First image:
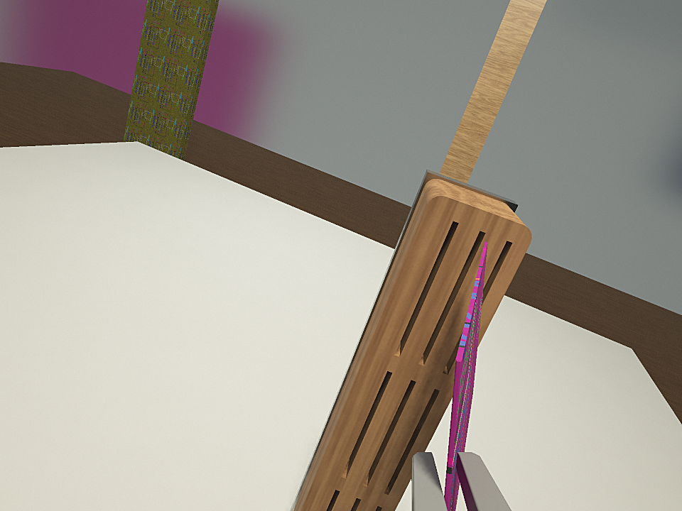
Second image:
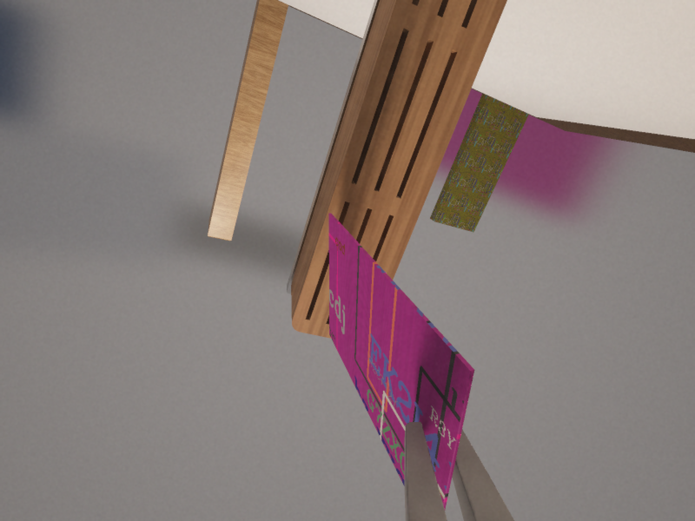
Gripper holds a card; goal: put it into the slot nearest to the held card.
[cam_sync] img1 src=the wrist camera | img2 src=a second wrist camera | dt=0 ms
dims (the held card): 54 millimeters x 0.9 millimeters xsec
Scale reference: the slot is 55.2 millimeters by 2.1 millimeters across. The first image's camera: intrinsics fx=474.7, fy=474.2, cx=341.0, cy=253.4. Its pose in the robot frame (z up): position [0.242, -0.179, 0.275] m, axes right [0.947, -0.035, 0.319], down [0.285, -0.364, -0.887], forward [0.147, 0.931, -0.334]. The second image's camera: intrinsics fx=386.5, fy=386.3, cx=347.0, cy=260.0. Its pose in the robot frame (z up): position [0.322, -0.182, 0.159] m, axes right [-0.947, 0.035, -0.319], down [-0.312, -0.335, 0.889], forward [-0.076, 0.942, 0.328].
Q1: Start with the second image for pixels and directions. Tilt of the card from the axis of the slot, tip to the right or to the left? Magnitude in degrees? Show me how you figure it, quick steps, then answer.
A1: Tip at x=330, y=278
50 mm back along its center line: x=381, y=359
If it were straight, that would be at x=348, y=356
The difference has a component of 31.7 px to the right
At about 3.58 px/mm, that's 31.7 / 3.58 = 8.9 mm
Its rear end leans asin(8.9 / 50) = 10° that way, so its tip points to the left
So: Left, 10 degrees
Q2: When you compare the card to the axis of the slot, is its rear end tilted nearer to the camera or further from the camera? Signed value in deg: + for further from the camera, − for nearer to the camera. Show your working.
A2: Tip at x=330, y=278
50 mm back along its center line: x=381, y=359
If it were straight, that would be at x=348, y=356
The difference has a component of 13.7 px further from the camera
At about 2.89 px/mm, that's 13.7 / 2.89 = 4.7 mm
Its rear end leans asin(4.7 / 50) = 5° that way, so its tip points nearer to the camera
So: 5
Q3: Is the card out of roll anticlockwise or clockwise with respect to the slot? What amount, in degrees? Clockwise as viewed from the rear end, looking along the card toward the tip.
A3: Anticlockwise, 19 degrees
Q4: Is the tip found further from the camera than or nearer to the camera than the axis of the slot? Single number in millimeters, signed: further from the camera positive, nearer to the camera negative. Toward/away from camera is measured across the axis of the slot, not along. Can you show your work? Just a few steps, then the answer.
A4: The second image: tip at x=330, y=278, slot at x=326, y=264
The first image: tip at x=478, y=320, slot at x=475, y=311
Let g be the gap along the axis, d the offset away from the second image's camera, and s the offset to the right in the second image
s ≈ 0.2 mm
In the second image it looks 5.7 mm out along the axis: 0.41 g + 0.91 d = 5.7
In the first image it looks 3.2 mm out along the axis: 0.43 g - 0.89 d - 0.14 s = 3.2
Solving: g = 10.6 mm, d = 1.5 mm
So: 1.5
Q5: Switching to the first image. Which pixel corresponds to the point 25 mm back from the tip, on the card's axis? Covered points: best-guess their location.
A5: x=473, y=352
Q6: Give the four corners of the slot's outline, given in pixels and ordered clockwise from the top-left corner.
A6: x=506, y=241, x=512, y=243, x=448, y=374, x=442, y=372
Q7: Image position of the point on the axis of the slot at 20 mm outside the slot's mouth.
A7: x=483, y=338
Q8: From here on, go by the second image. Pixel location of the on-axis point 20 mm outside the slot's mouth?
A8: x=331, y=285
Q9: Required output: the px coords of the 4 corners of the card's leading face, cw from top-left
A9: x=328, y=216, x=331, y=216, x=331, y=331, x=329, y=331
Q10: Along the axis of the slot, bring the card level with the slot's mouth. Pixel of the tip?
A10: x=327, y=267
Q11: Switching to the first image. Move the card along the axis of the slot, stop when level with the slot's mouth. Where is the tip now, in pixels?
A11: x=474, y=307
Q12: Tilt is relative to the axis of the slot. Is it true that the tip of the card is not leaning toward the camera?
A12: Yes
